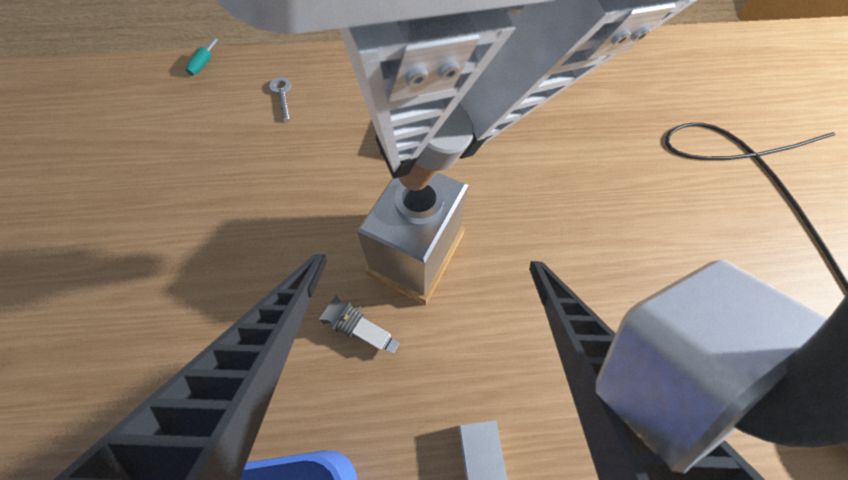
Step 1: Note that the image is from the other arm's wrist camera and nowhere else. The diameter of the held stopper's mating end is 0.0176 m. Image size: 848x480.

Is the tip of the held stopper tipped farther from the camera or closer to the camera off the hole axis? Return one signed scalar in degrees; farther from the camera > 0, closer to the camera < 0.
10

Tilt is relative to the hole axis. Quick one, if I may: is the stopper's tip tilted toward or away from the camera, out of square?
Away

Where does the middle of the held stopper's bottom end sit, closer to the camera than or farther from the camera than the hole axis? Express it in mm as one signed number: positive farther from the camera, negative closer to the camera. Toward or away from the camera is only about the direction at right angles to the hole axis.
4.1

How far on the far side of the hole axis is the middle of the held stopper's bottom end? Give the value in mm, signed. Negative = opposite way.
4.1

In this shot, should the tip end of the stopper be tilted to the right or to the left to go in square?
It should be tilted to the right.

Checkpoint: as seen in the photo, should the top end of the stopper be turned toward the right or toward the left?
left
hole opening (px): (419, 197)
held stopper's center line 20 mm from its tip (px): (425, 155)
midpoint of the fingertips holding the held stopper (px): (426, 146)
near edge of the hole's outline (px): (419, 212)
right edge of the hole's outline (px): (436, 196)
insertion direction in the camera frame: [0.00, 0.44, 0.90]
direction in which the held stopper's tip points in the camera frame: [-0.28, 0.28, 0.92]
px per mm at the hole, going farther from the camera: 1.6
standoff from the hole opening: 13.5 mm
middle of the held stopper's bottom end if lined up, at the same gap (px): (418, 182)
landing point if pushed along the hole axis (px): (414, 190)
